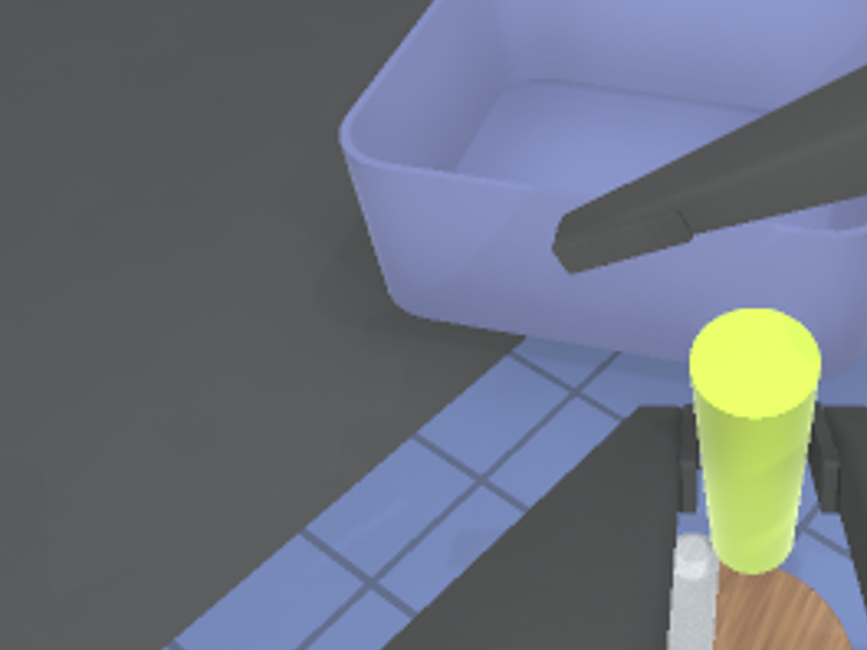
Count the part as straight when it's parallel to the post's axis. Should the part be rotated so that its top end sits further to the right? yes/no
yes
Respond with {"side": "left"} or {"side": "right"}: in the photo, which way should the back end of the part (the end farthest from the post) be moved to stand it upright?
{"side": "right"}
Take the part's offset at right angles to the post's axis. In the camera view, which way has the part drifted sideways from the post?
To the right
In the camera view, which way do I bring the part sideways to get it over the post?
To the left
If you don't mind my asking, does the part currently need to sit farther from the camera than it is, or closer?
closer
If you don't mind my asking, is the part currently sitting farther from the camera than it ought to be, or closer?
farther
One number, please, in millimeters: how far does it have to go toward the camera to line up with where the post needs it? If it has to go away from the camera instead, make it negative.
+2.9 mm
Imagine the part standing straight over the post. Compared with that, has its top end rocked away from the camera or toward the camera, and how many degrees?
Toward the camera, 9 degrees.
